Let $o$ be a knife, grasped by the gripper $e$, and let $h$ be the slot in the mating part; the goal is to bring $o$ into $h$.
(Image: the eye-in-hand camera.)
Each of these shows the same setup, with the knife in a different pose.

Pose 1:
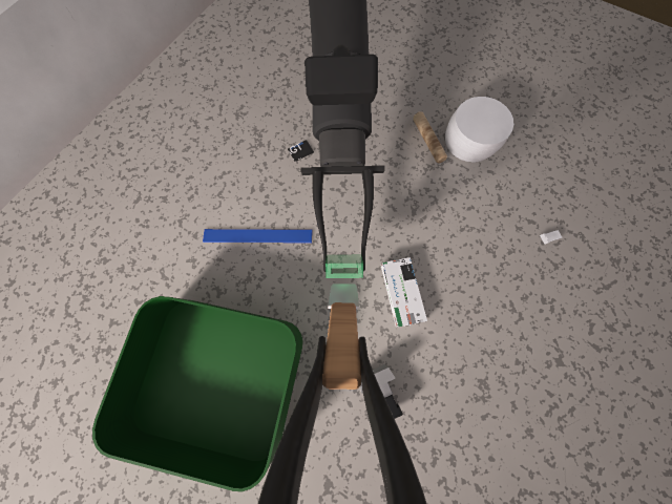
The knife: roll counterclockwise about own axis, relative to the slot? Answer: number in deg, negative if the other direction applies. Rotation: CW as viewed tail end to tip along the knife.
-1
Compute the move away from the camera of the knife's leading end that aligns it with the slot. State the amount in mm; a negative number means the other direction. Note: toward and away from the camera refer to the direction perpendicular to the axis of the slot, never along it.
-5.6
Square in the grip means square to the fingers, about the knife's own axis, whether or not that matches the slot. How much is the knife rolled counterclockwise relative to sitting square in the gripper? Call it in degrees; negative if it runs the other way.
0
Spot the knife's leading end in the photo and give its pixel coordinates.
[344, 284]
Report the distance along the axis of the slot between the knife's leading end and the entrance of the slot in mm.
Unclear at this size: probably 13 to 41 mm. A closer look would help.

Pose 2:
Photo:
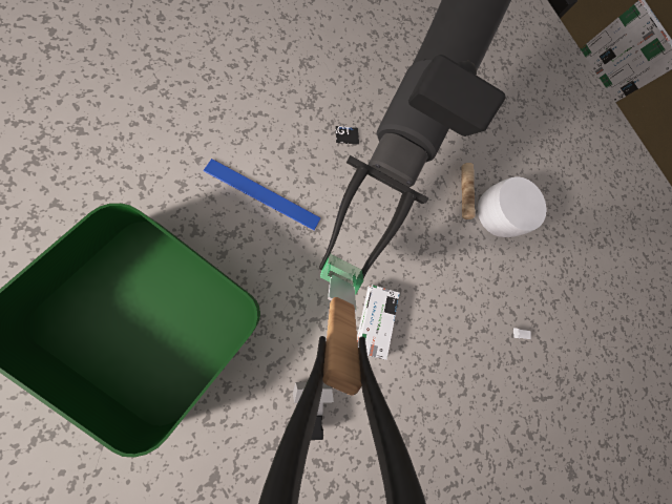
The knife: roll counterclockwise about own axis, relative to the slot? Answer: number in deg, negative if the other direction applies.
0
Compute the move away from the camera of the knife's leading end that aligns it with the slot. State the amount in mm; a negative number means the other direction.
-0.7
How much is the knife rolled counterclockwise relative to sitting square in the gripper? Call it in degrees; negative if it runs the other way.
-28
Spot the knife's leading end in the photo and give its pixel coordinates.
[342, 280]
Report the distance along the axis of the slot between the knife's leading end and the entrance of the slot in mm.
Unclear at this size: probably 0 to 17 mm. A closer look would help.

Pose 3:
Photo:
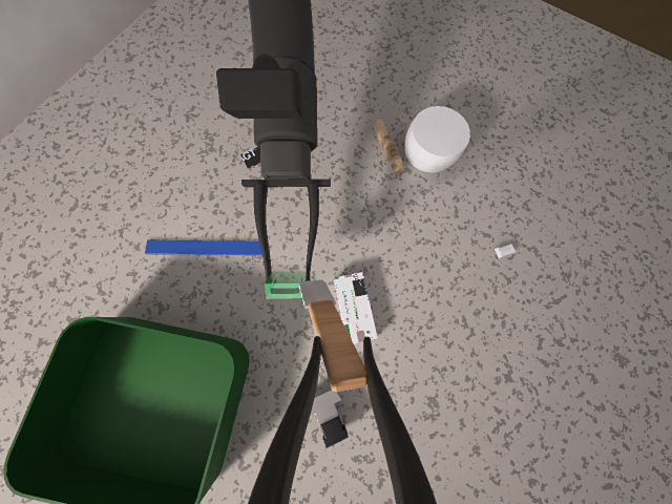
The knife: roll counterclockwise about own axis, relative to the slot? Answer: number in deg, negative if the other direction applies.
0
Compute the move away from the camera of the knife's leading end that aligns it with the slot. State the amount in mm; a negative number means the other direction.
20.0
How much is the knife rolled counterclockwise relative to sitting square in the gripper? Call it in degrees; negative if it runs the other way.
0
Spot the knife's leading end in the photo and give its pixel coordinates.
[311, 281]
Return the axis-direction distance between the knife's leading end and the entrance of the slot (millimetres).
7.7

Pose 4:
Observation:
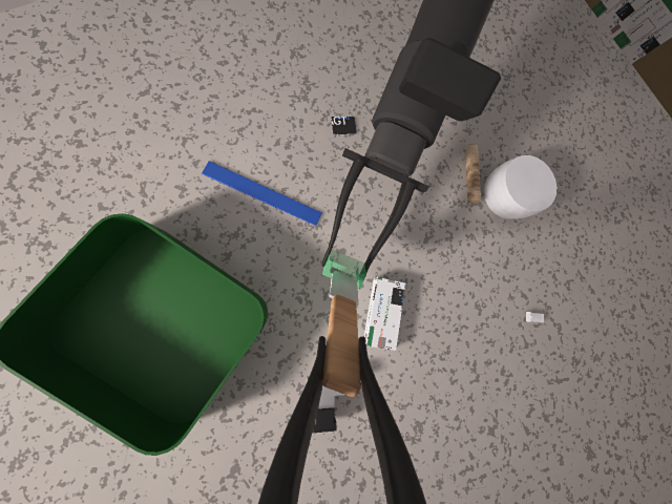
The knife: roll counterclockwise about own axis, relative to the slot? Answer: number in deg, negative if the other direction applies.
0
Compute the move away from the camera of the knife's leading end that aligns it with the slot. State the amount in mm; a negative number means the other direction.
0.2
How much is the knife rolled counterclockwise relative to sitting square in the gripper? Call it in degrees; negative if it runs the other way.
-24
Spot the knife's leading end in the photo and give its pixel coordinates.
[344, 275]
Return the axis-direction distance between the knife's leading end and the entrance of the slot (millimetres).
0.5

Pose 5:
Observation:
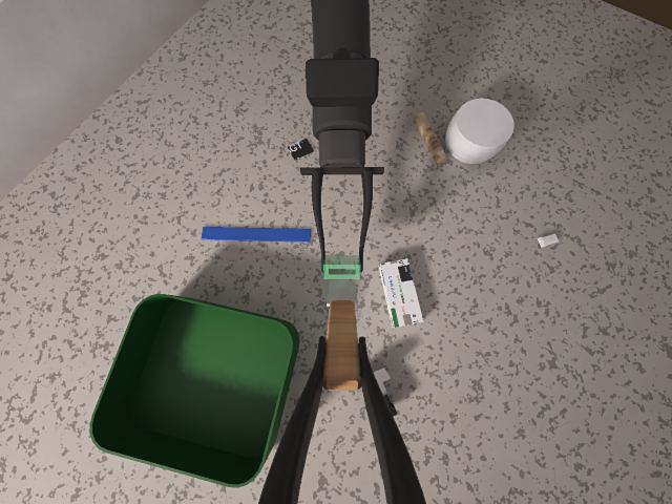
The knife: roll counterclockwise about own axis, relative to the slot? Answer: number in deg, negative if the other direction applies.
0
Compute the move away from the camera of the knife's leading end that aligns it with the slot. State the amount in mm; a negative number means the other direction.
0.0
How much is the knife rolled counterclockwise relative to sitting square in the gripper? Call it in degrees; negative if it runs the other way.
0
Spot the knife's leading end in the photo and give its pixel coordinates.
[342, 280]
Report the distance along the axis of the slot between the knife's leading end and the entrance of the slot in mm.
Unclear at this size: probably 14 to 42 mm. A closer look would help.

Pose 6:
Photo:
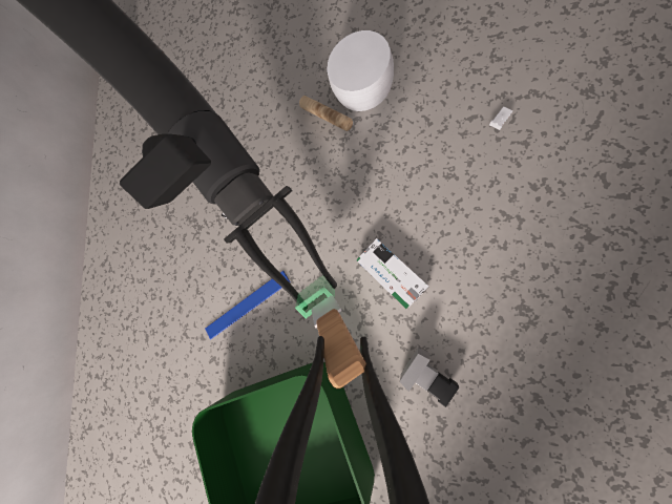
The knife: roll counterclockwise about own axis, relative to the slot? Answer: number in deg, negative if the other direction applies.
-7
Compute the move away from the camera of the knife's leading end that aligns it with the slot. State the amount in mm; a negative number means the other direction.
7.3
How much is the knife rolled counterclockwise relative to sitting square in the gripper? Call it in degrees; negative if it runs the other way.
32
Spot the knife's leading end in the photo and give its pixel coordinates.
[322, 301]
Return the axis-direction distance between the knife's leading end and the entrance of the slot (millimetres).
9.5
